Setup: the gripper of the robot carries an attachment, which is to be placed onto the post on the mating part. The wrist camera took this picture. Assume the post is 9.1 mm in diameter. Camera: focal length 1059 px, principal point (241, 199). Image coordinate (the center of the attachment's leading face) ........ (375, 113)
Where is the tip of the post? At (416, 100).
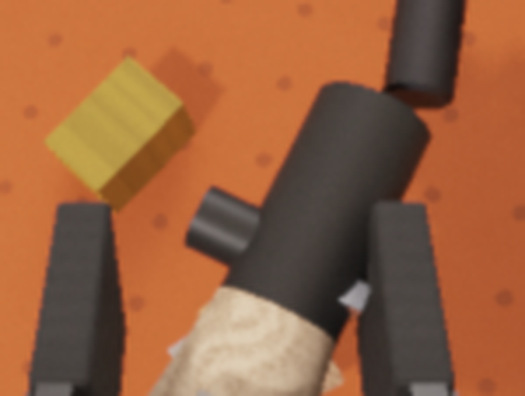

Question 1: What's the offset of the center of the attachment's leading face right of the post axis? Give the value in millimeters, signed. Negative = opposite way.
-5

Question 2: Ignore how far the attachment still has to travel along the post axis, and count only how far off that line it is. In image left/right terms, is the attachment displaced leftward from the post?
Yes

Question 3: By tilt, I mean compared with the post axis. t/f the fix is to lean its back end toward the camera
false

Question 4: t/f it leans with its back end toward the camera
true

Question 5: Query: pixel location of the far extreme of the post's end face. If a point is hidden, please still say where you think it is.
(414, 110)

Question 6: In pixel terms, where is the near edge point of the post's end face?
(419, 90)

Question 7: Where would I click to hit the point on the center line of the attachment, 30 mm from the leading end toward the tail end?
(270, 331)

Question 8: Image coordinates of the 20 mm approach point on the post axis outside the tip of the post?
(394, 256)

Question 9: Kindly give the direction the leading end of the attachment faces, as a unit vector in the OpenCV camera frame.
[0.44, -0.87, 0.23]

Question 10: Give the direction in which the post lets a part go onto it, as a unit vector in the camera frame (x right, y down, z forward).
[0.17, -0.96, 0.21]

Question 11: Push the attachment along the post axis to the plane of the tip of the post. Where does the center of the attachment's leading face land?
(378, 91)
